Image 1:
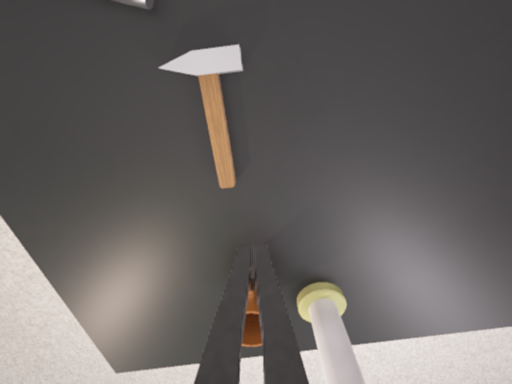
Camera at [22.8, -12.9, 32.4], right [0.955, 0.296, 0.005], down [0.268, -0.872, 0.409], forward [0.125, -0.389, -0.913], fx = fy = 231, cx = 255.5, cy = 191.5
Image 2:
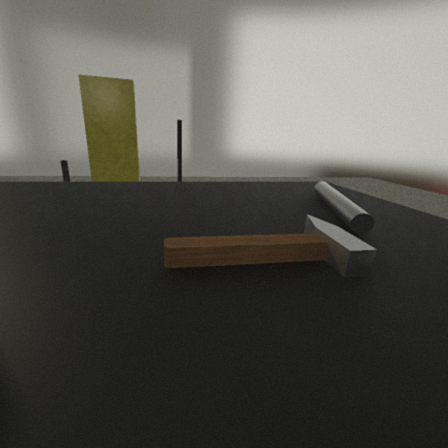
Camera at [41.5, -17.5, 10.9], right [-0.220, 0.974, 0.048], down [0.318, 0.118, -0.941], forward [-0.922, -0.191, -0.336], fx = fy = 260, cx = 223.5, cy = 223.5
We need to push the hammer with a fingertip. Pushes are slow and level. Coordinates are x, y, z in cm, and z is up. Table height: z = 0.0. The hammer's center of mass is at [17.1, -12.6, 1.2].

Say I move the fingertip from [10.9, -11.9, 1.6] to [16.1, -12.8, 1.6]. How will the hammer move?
It slides, and turns counterclockwise by about 15° (seen from above).
